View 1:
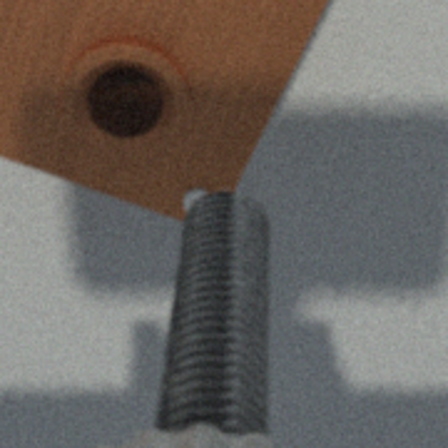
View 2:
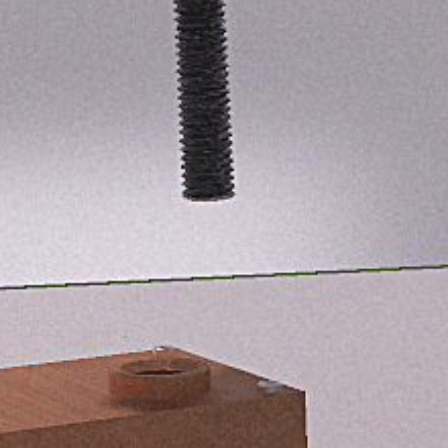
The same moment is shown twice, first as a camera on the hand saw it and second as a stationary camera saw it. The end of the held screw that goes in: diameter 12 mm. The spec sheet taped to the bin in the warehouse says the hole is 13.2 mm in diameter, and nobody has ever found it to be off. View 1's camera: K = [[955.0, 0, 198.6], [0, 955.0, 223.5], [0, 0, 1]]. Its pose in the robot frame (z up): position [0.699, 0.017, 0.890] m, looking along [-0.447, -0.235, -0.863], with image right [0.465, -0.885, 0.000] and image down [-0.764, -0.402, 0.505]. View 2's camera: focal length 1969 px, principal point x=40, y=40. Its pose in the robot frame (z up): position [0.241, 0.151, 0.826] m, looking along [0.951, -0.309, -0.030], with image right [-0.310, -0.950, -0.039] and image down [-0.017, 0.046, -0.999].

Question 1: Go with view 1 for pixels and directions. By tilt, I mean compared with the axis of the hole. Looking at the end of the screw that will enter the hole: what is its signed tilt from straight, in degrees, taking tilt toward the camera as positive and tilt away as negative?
2°

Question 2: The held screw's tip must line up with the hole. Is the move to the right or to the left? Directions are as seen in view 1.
Left

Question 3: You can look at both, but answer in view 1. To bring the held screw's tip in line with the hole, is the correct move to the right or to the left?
Left

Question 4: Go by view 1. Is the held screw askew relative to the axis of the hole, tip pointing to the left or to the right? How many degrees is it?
Right, 3 degrees

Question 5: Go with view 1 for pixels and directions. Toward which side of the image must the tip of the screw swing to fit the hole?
Left

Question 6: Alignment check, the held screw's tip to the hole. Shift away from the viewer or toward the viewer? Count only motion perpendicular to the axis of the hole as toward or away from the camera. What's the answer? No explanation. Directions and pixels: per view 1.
Toward

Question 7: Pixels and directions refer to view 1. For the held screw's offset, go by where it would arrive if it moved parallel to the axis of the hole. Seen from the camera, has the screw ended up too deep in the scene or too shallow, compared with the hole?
Too deep
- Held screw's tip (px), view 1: x=226, y=224
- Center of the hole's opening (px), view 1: x=124, y=108
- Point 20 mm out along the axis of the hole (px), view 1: x=115, y=161
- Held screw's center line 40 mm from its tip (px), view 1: x=211, y=433
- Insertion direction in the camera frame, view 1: [0.00, -0.51, 0.86]
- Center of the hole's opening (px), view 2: x=159, y=366
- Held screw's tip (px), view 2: x=208, y=197
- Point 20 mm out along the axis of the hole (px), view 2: x=155, y=274
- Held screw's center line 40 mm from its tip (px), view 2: x=199, y=16
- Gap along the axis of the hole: 35 mm
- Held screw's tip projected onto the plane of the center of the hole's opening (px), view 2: x=214, y=355
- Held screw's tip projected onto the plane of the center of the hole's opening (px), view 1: x=221, y=119
